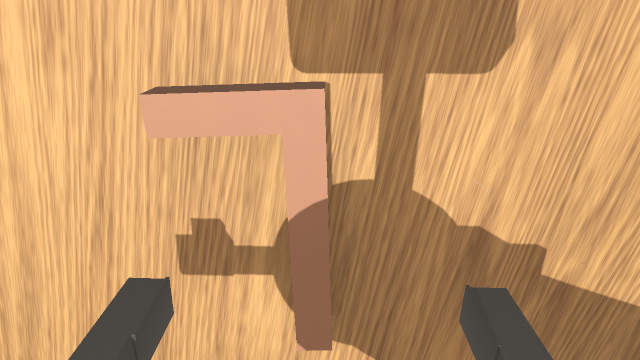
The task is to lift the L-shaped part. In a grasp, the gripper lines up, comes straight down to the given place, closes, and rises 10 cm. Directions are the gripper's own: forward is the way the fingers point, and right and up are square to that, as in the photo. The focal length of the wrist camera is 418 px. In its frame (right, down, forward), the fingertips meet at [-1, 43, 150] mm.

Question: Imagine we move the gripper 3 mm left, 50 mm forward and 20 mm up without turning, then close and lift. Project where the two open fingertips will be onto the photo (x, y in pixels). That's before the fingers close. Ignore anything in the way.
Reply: [197, 189] and [427, 195]

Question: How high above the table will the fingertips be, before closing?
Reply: 8 mm

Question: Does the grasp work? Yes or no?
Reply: Yes

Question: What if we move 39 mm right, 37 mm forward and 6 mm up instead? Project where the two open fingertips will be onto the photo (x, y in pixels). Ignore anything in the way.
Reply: [289, 232] and [527, 239]

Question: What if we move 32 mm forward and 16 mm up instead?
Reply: [194, 214] and [444, 221]

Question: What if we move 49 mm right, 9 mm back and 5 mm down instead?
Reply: [308, 328] and [612, 337]

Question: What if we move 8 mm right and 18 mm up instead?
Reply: [188, 252] and [492, 260]

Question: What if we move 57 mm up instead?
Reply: [152, 142] and [490, 151]

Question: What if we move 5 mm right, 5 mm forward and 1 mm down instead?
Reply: [191, 288] and [472, 296]
